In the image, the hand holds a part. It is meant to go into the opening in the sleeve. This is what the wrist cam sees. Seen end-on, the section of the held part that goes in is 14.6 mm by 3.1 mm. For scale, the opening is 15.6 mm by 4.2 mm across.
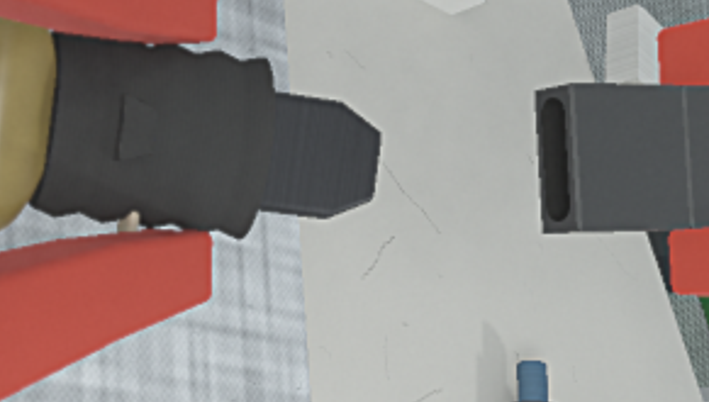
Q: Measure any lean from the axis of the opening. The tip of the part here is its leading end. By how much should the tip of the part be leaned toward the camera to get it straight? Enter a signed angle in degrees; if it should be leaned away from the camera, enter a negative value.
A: -5°
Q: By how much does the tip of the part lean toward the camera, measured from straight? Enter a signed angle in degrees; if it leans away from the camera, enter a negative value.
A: 5°
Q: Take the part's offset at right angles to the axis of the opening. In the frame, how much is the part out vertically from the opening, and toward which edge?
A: 1 mm, toward the bottom edge
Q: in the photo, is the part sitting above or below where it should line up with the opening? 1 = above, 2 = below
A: 2
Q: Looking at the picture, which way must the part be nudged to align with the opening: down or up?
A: Up
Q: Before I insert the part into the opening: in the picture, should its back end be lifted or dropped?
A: Dropped
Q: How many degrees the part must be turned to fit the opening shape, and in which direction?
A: 7° counterclockwise
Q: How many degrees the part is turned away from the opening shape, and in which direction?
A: 7° clockwise
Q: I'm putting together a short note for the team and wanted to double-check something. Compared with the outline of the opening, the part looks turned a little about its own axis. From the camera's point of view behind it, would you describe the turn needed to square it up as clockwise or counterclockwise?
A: Counterclockwise
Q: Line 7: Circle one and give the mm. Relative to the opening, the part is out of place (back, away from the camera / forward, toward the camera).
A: Back, away from the camera, 6 mm
